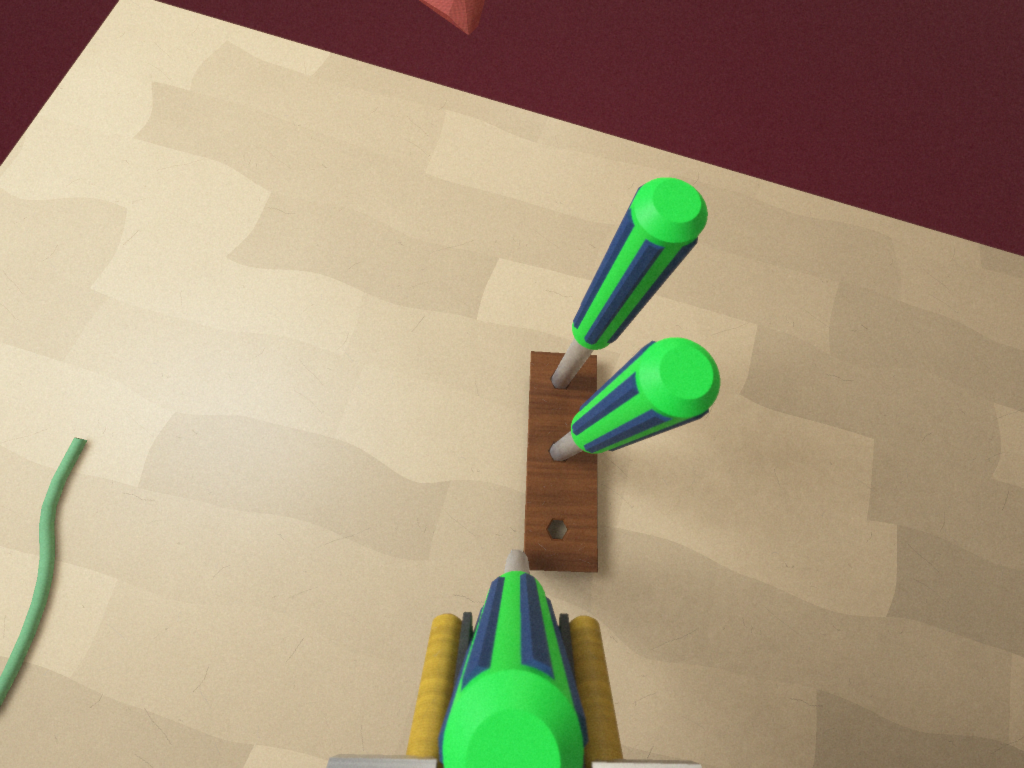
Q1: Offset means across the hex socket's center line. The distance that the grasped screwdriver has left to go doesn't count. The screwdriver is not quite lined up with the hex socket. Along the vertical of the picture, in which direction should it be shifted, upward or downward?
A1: Upward
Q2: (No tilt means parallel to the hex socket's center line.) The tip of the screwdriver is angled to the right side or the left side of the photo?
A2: It is angled to the right side.
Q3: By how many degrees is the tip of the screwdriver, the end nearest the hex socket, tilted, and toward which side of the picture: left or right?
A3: 4° to the right
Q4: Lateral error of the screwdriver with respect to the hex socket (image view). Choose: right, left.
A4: Left
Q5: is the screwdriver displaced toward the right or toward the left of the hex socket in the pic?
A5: toward the left
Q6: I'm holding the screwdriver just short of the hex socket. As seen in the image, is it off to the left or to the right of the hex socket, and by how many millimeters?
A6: To the left, 21.2 mm
